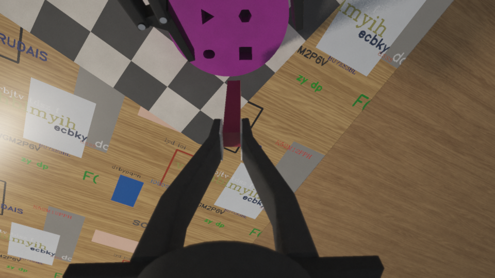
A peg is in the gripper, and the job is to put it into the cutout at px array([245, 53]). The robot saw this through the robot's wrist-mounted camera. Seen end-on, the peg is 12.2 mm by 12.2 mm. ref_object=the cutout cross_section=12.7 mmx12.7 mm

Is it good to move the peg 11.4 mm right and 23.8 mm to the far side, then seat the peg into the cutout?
No. That move goes the wrong way. Swing the peg's rear end 2° to the near side, pivoting on its tip. Shift the peg 11.4 mm right and 23.8 mm to the near side. Then guide it straight in.

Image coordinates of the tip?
(234, 86)

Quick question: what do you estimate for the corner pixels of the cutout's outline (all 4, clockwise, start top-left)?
(238, 47), (252, 46), (252, 59), (239, 60)

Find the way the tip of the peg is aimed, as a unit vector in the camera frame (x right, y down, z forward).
[-0.01, -0.57, 0.82]

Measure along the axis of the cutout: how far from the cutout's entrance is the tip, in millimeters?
Can't tell exactly from this far: roughly 8 to 37 mm. A closer look would help.

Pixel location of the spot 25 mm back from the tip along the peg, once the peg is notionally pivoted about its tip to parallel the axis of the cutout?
(233, 97)
